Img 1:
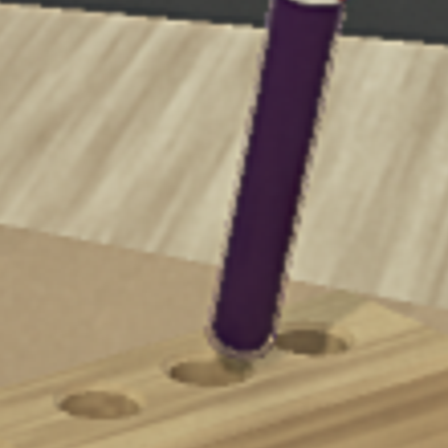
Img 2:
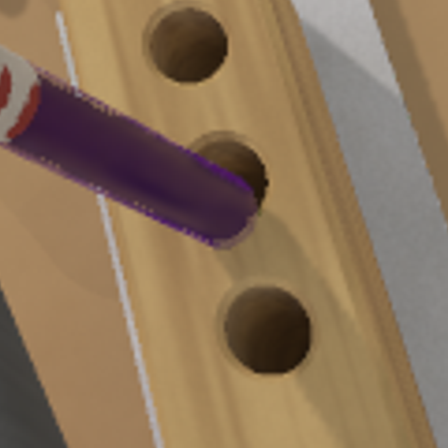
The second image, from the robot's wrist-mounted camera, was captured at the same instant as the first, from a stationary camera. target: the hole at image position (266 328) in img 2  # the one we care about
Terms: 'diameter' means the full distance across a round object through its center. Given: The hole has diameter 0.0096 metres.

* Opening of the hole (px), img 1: (310, 337)
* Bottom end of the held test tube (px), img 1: (239, 341)
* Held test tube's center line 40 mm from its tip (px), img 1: (297, 55)
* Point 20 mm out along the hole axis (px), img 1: (320, 184)
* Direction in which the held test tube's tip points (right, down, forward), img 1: [-0.14, 0.78, 0.61]
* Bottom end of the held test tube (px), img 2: (225, 212)
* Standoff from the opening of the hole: 2.6 mm
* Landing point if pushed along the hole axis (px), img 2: (230, 217)
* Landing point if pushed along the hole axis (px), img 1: (238, 361)
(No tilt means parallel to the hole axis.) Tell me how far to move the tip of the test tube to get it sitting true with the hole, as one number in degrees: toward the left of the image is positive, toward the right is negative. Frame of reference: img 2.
14°
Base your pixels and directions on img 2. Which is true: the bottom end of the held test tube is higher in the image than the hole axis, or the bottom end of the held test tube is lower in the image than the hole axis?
Higher
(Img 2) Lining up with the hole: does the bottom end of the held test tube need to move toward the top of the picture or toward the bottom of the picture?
Down
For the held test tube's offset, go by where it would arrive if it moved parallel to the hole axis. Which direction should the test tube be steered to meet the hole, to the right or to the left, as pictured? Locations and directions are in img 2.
It should be steered to the right.
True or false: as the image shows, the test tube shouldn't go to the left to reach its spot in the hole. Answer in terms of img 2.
True
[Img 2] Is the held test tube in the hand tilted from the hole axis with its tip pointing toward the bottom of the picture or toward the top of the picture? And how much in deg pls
Down, 1°
